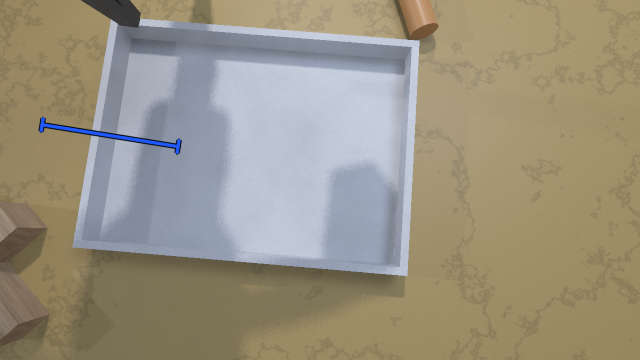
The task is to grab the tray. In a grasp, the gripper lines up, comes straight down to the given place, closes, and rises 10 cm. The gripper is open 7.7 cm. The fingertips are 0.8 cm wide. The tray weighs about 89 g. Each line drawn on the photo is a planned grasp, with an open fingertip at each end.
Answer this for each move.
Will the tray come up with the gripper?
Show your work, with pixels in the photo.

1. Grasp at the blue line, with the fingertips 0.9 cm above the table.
Open fingertips: [42, 124] and [178, 146]
Way in: clear.
The fingers overlap it by 1.0 cm from their tips.
Width at the pads: 0.3 cm
Once gripped, the pads press on it head-on.
Weight: about 89 g
Center of mass: [256, 145], 8.3 cm horizontally from the middle of where it's gripped
The pads can hold that.
Answer: Yes
